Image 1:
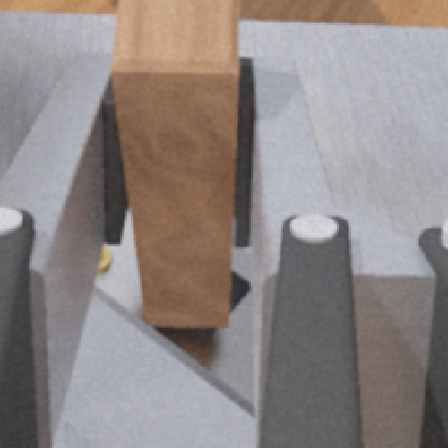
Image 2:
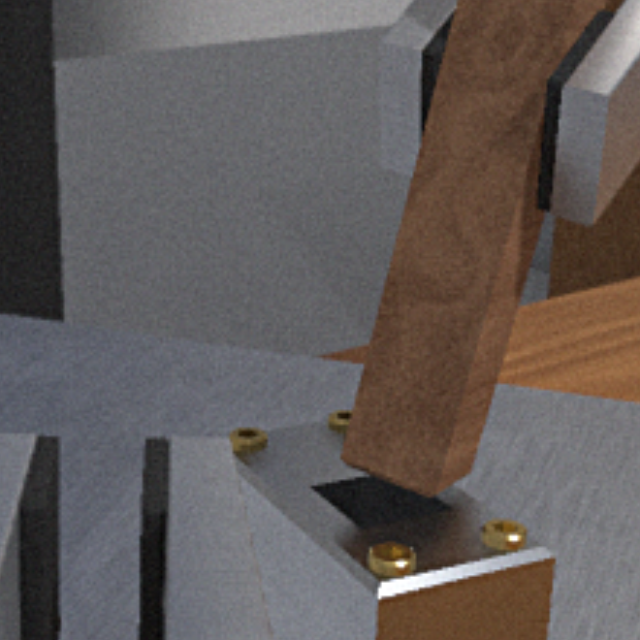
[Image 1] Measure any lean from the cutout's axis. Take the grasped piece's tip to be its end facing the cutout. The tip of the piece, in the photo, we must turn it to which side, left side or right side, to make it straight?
left
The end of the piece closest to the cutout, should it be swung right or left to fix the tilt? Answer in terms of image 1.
It should be swung left.
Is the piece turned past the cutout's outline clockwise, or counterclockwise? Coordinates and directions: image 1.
counterclockwise
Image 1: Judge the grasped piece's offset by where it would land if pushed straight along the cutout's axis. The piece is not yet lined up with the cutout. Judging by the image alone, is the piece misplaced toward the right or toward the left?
Toward the left
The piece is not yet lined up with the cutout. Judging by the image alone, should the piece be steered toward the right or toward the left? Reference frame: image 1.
Toward the right
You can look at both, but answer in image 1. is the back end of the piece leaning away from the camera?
no
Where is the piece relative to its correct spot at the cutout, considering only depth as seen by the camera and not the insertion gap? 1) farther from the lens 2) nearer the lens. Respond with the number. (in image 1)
2
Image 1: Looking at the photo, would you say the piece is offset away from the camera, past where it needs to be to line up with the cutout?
No
